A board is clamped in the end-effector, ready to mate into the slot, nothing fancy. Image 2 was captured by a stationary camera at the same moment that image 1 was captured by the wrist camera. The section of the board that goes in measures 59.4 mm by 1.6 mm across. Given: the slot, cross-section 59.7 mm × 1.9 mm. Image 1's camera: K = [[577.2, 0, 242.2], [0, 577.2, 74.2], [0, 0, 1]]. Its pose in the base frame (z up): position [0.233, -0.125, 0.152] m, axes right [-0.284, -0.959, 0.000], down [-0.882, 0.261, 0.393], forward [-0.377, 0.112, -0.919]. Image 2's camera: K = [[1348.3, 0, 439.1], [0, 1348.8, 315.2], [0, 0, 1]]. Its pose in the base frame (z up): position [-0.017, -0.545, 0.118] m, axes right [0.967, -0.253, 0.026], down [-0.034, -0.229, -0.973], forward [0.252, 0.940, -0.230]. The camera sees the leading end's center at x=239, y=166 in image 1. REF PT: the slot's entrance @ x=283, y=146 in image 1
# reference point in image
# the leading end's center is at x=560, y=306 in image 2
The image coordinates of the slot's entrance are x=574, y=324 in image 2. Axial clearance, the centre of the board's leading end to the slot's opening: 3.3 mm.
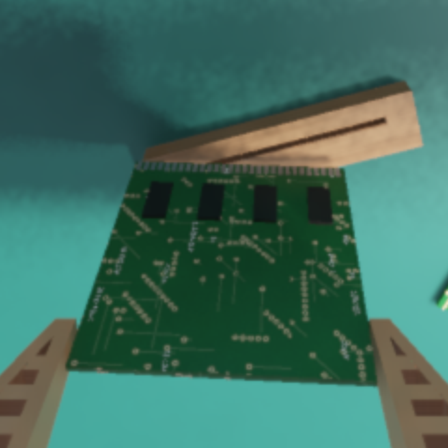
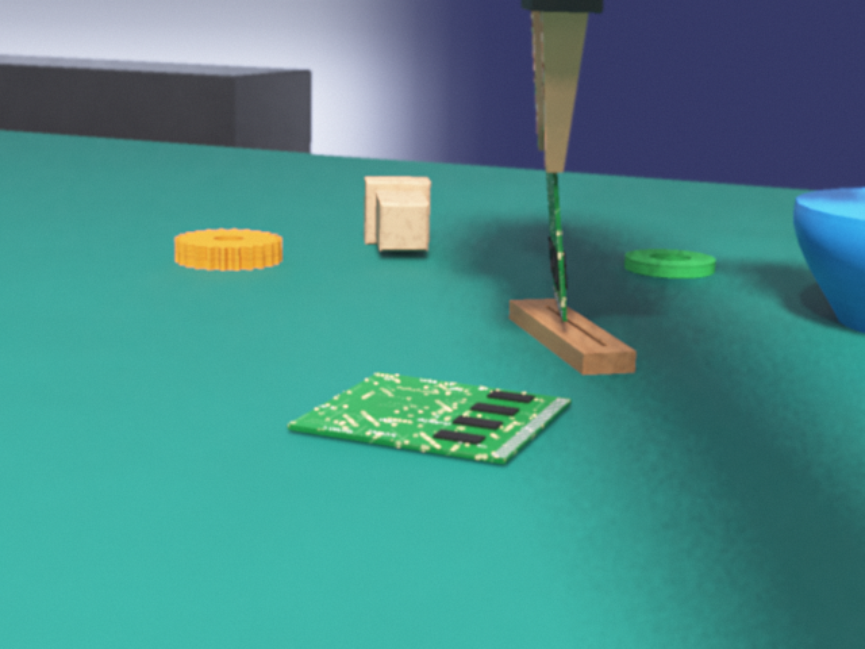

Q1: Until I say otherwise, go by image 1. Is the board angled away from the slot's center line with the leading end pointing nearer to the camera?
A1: Yes
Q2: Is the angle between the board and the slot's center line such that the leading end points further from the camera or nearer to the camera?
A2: Nearer
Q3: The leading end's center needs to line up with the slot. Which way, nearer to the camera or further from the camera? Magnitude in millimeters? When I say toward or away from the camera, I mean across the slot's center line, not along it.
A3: 3.7 mm nearer
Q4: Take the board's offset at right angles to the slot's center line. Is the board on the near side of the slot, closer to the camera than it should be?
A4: No
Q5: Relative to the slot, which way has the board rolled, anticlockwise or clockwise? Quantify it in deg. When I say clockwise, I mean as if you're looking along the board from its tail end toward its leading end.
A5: 17 degrees clockwise
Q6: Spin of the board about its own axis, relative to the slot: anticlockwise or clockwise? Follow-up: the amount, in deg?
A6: 17 degrees clockwise
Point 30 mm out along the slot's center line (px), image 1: x=291, y=210
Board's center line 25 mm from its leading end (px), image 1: x=233, y=229
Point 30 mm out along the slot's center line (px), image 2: x=578, y=240
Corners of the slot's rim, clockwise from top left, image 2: x=544, y=306, x=549, y=305, x=607, y=345, x=602, y=345
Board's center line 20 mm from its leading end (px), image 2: x=556, y=252
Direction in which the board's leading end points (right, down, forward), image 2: [0.08, 0.98, 0.17]
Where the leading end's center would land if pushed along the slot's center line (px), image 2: x=559, y=315
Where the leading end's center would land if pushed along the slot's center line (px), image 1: x=239, y=160
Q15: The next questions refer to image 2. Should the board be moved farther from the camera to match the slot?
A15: No
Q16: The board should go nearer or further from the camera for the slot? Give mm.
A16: Nearer, 12.3 mm.
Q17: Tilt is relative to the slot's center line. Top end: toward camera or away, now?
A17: away
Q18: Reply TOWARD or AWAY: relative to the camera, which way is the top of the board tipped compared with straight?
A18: AWAY
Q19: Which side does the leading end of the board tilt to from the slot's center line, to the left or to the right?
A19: Right
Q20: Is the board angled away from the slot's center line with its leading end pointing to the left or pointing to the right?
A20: Right
